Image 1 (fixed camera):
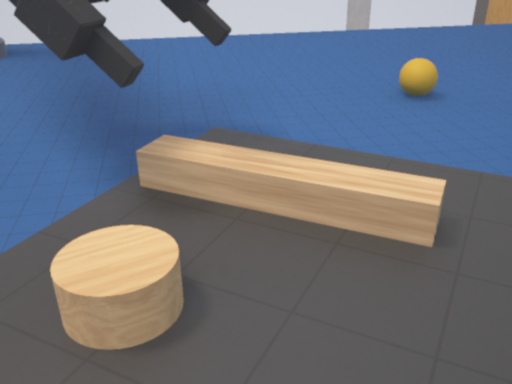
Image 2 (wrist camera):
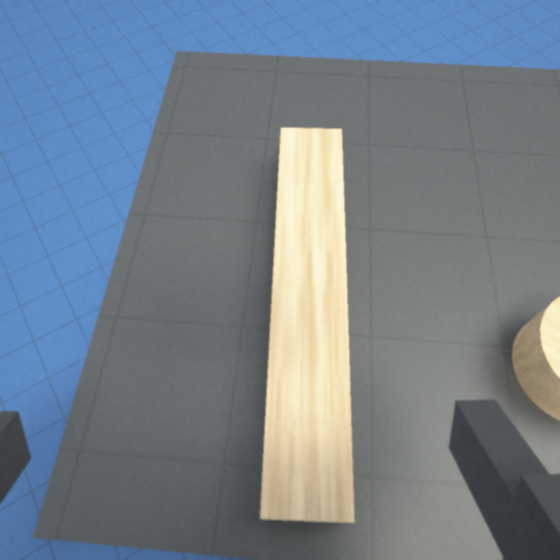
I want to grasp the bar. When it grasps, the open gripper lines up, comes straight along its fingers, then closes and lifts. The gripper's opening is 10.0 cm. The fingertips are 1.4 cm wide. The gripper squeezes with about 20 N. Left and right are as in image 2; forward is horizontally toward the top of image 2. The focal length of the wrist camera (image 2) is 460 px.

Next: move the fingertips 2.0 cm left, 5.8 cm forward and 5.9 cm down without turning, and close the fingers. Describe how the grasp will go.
A finger hits the bar on the way in.
